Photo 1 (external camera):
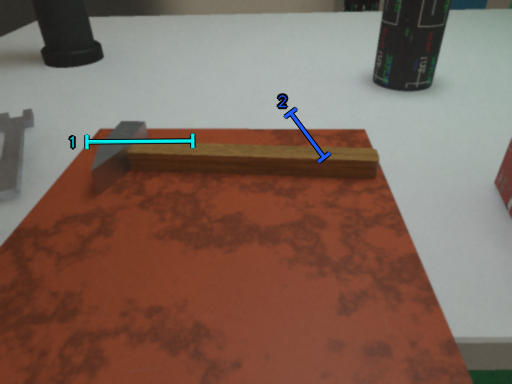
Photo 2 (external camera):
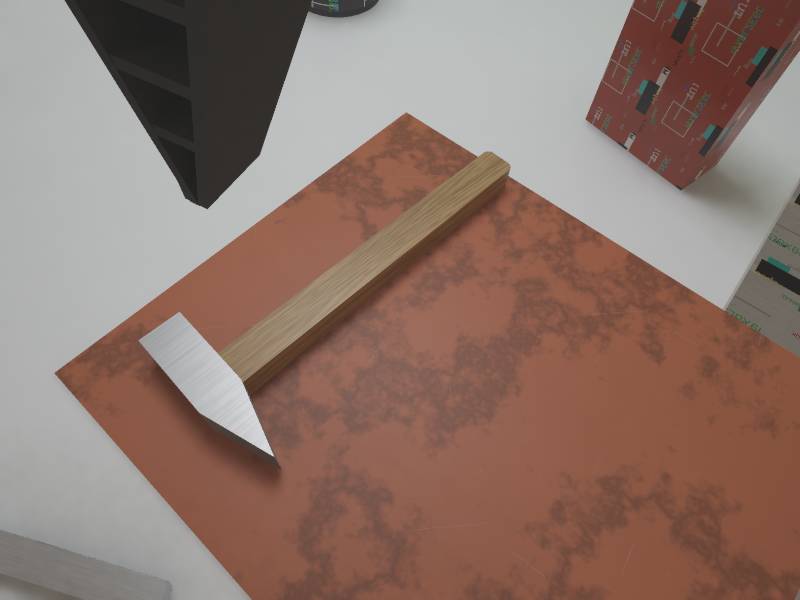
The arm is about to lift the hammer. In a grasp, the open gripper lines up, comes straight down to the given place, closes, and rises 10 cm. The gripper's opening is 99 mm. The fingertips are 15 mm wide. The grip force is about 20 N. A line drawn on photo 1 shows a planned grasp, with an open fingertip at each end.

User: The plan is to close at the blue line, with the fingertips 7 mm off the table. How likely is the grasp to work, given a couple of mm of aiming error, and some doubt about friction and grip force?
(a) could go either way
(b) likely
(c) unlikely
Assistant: c

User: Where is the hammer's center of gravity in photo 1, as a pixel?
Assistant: (138, 151)
